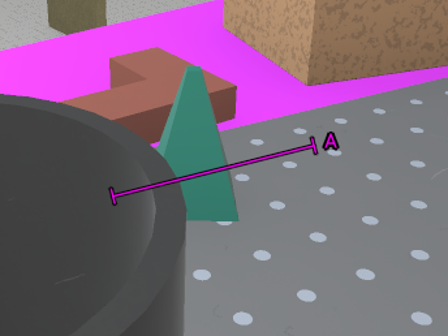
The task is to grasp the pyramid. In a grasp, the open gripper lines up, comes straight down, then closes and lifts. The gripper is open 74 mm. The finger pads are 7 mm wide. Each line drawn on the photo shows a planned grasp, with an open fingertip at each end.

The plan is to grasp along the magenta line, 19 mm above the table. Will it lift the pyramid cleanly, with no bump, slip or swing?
No.
